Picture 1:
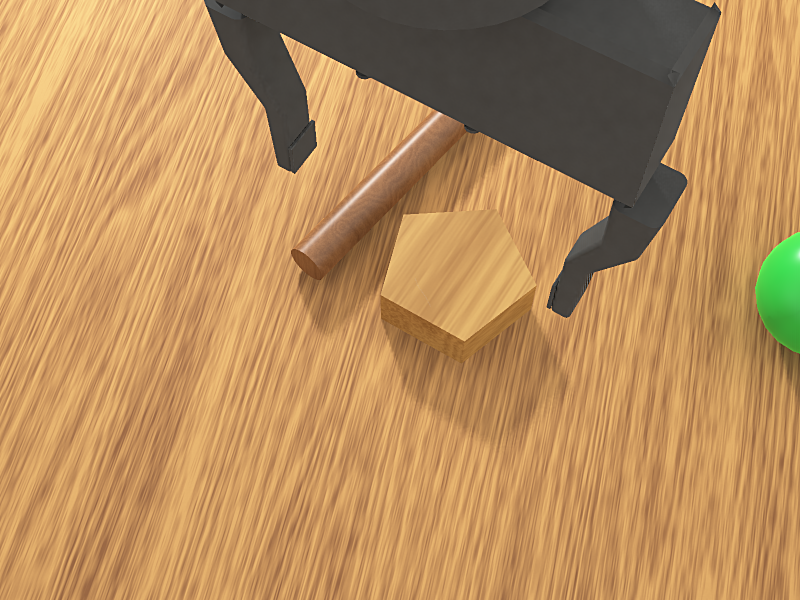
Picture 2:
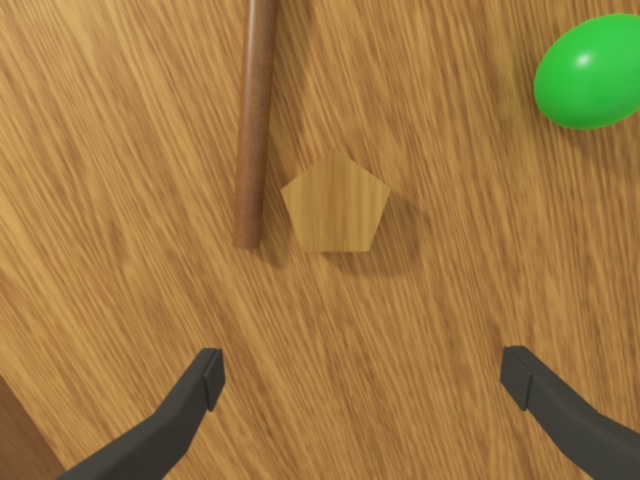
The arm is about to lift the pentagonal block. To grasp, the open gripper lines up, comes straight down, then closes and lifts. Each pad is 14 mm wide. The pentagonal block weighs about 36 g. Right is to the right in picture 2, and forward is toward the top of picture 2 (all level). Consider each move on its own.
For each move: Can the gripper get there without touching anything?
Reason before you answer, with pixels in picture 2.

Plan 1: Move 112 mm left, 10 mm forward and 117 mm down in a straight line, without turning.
Path of the gripper's tip: (361, 364) to (181, 243)
Height above the table: 118 mm to 0 mm
After 151 mm, a finger hits the rod at (260, 237).
Answer: No.

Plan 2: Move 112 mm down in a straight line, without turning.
Path of the gripper's tip: (361, 364) to (345, 262)
Height above the table: 118 mm to 6 mm
Nothing is in the way.
Answer: Yes.

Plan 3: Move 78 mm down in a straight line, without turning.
Path of the gripper's tip: (361, 364) to (348, 280)
Height above the table: 118 mm to 39 mm
Nothing is in the way.
Answer: Yes.

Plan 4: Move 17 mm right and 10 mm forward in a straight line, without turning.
Path of the gripper's tip: (361, 364) to (411, 338)
Height above the table: 118 mm to 118 mm
Nothing is in the way.
Answer: Yes.
